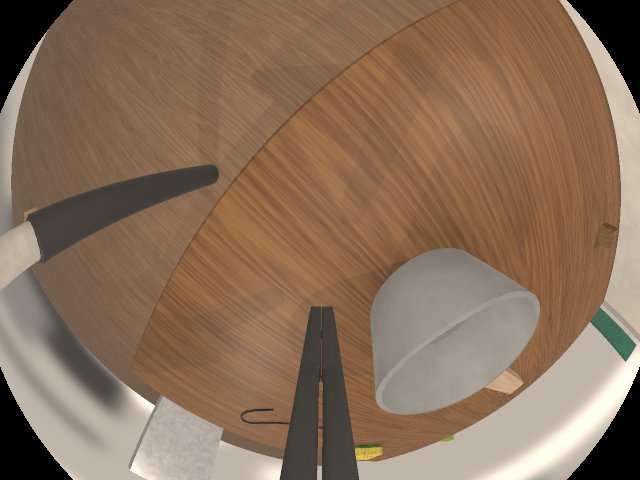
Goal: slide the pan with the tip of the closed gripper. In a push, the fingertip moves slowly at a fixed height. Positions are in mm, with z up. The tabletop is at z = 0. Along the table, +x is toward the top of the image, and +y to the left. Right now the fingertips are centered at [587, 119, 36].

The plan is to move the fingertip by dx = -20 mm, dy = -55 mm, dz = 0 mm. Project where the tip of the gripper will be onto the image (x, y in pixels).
[413, 335]

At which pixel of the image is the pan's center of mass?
[451, 333]

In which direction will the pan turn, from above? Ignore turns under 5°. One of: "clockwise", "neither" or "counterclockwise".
neither

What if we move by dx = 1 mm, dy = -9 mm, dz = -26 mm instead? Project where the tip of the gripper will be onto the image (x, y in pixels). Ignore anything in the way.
[336, 285]

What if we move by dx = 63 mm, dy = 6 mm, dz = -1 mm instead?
[306, 188]

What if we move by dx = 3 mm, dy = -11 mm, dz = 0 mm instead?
[344, 311]

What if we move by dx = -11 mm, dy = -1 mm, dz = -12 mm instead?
[323, 316]

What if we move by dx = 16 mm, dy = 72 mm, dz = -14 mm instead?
[199, 270]

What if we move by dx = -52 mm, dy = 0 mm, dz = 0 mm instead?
[321, 370]
